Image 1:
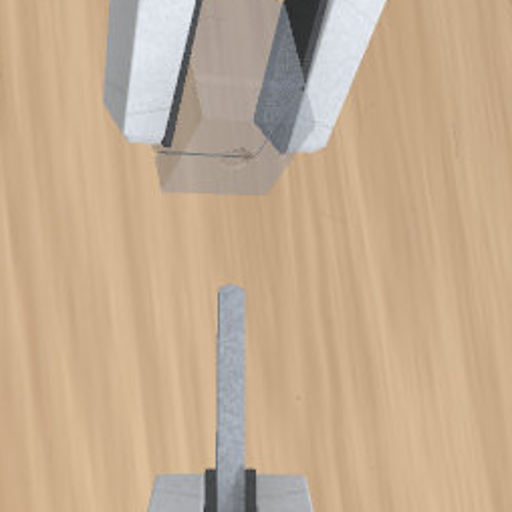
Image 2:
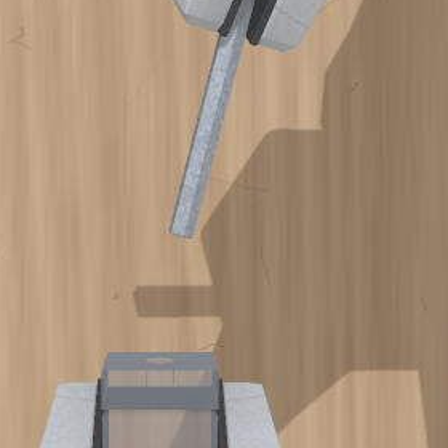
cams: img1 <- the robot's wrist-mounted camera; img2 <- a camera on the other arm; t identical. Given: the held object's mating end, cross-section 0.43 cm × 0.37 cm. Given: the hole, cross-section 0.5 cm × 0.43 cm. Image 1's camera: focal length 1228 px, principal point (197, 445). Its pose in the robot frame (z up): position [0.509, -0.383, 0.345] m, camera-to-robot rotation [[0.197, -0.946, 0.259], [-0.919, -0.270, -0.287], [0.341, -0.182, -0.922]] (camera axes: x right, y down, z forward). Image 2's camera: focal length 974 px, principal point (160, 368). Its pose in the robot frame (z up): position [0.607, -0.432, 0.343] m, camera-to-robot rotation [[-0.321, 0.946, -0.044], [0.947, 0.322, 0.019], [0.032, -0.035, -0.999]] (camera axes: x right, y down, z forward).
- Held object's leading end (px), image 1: (231, 291)
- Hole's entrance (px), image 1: (236, 159)
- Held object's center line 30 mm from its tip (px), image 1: (230, 470)
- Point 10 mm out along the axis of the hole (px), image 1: (249, 216)
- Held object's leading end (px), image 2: (180, 235)
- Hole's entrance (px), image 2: (160, 360)
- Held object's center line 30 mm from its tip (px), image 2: (228, 48)
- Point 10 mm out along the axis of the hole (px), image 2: (160, 299)
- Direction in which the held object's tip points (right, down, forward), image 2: [-0.24, 0.93, 0.26]
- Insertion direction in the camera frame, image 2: [0.00, 0.99, 0.17]
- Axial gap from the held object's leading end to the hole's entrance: 20 mm
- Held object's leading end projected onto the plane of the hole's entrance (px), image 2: (180, 356)
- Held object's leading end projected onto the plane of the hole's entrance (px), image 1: (205, 175)

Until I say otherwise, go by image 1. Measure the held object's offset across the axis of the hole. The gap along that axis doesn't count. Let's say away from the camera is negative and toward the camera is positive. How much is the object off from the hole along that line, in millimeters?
-2 mm

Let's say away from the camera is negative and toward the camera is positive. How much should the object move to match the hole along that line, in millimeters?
+2 mm

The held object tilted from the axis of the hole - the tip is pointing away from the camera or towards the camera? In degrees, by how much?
Away, 12°

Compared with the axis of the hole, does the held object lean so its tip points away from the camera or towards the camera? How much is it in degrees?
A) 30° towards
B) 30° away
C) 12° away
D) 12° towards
C

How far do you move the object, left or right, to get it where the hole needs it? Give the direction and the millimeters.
5 mm right

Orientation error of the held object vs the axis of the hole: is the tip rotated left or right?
Right

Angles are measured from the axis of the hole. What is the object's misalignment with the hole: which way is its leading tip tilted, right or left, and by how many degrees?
Right, 10 degrees

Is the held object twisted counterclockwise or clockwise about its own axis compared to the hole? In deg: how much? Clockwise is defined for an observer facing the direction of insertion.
Hard to tell from this view: somewhere between 9° clockwise and 21° counterclockwise. I'd look again from closer, or from another side.

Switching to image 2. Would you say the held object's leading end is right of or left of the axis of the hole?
Right

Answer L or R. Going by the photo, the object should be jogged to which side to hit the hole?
L

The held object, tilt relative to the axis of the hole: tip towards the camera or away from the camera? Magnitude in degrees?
Away, 6°
